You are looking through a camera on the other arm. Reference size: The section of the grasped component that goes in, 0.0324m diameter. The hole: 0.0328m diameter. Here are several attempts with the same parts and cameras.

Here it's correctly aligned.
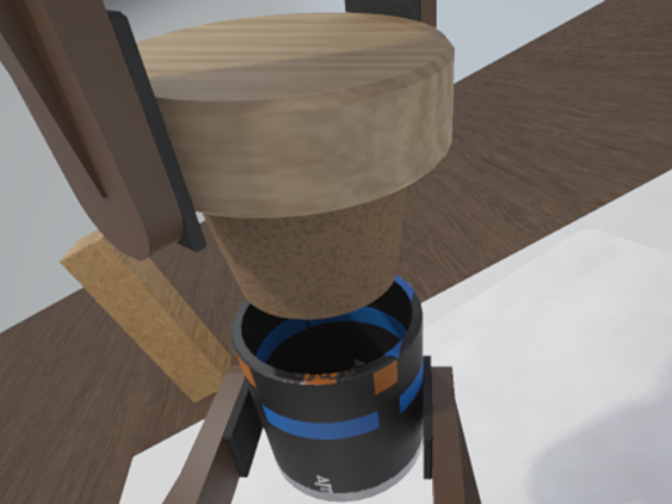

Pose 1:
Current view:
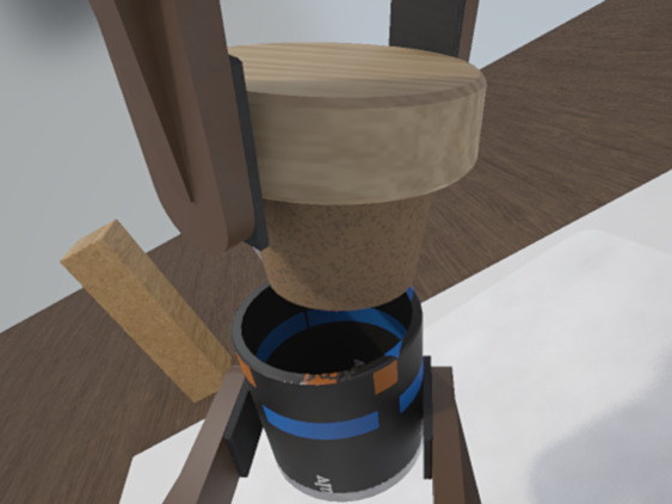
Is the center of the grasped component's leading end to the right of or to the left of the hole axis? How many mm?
right, 4.1 mm
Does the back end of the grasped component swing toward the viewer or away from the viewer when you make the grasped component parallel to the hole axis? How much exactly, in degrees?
toward, 4.1 degrees
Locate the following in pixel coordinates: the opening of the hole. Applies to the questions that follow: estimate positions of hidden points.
(327, 313)
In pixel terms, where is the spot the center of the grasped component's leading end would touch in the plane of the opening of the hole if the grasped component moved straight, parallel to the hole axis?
(345, 295)
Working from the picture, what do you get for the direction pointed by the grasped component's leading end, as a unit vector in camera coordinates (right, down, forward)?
[-0.04, 0.78, 0.63]

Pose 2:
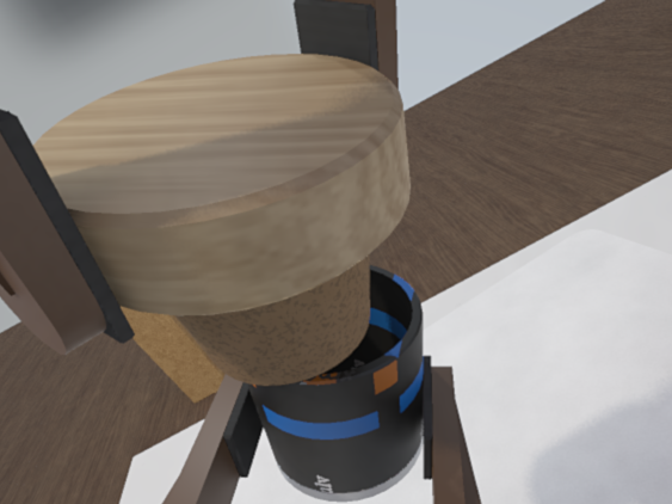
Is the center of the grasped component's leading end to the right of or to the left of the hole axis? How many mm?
left, 7.0 mm
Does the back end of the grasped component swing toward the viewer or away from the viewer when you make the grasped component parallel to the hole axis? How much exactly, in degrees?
away, 2.3 degrees
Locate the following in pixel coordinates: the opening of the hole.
(327, 313)
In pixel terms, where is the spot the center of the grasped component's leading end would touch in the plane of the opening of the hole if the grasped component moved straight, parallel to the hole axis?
(295, 346)
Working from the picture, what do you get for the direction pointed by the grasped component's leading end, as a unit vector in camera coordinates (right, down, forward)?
[0.10, 0.67, 0.73]

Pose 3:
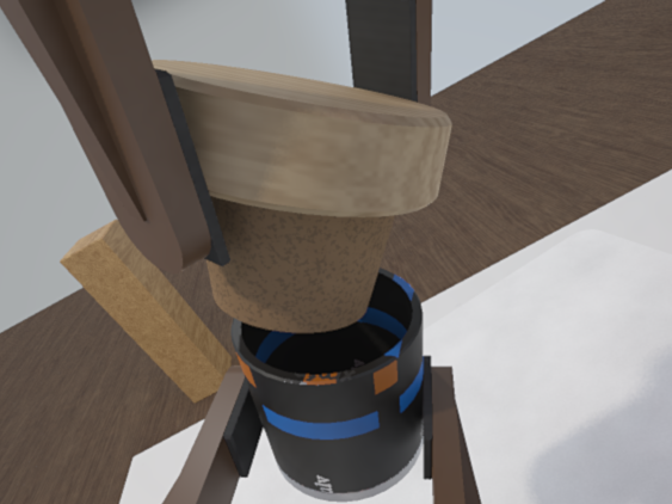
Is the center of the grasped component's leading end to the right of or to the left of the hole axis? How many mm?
left, 5.6 mm
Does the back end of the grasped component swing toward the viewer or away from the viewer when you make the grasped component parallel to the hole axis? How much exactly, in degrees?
toward, 10.0 degrees
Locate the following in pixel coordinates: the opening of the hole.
(327, 313)
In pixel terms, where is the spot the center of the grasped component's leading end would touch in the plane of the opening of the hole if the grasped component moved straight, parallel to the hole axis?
(297, 315)
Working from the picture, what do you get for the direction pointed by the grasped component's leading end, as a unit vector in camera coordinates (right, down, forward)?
[-0.17, 0.85, 0.51]

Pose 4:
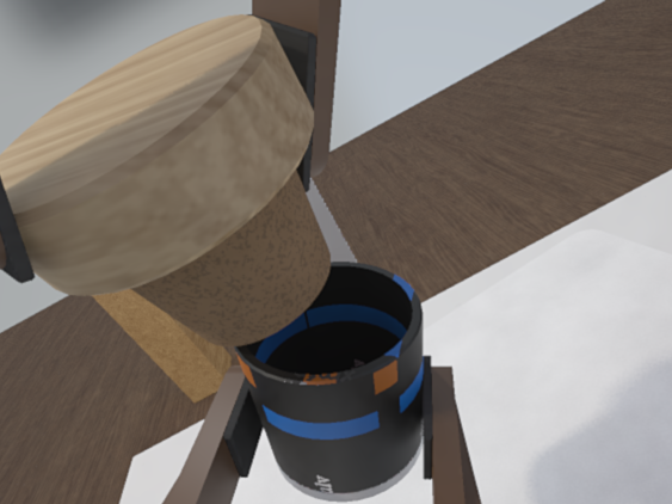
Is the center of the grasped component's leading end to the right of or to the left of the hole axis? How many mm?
left, 10.6 mm
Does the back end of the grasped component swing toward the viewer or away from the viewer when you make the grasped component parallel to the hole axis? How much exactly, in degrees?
away, 2.3 degrees
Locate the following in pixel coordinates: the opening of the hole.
(327, 313)
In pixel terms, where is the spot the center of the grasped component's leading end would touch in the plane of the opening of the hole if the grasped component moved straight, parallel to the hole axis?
(270, 316)
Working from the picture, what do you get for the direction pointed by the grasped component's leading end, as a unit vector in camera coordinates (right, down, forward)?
[0.35, 0.58, 0.74]

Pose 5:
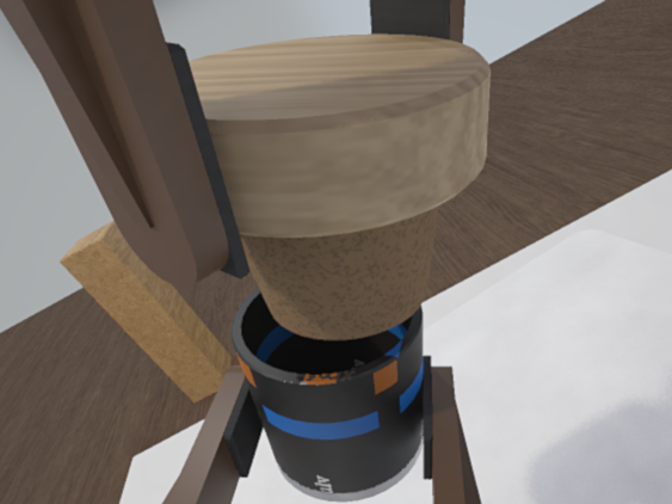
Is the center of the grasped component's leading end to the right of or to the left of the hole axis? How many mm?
right, 4.4 mm
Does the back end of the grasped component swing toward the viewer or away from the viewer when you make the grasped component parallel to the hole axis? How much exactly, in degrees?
toward, 2.5 degrees
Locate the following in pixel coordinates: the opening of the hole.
(327, 313)
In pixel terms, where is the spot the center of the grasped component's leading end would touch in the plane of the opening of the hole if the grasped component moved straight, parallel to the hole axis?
(353, 324)
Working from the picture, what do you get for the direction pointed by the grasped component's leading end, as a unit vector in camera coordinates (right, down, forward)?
[0.06, 0.74, 0.67]

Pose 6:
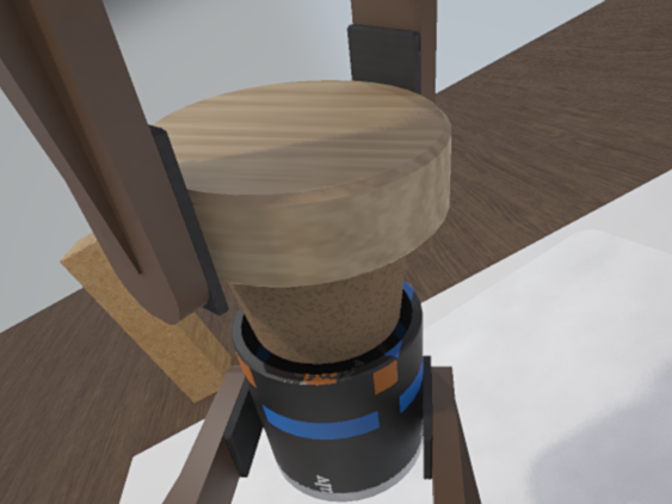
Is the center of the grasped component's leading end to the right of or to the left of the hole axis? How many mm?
0.0 mm
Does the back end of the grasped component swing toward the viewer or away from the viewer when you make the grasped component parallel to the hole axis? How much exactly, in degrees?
0.0 degrees
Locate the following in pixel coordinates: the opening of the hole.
(327, 313)
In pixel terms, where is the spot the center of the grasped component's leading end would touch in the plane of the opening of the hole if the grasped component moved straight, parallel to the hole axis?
(327, 313)
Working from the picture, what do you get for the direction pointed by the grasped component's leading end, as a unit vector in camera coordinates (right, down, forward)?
[0.04, 0.72, 0.70]

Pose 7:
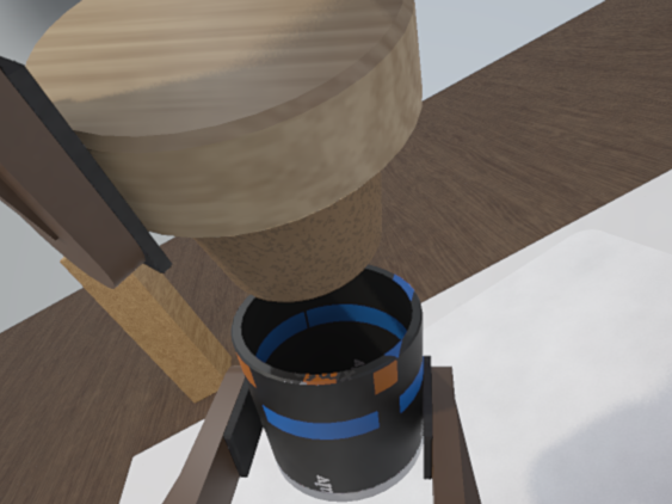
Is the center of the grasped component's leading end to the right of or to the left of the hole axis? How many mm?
left, 2.0 mm
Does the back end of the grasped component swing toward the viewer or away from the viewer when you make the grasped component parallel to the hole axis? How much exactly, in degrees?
away, 12.7 degrees
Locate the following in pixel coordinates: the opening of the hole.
(327, 313)
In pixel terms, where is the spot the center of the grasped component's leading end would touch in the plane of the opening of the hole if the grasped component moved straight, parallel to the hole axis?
(316, 310)
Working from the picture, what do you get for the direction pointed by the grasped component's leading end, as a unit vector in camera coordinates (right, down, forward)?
[0.12, 0.52, 0.84]
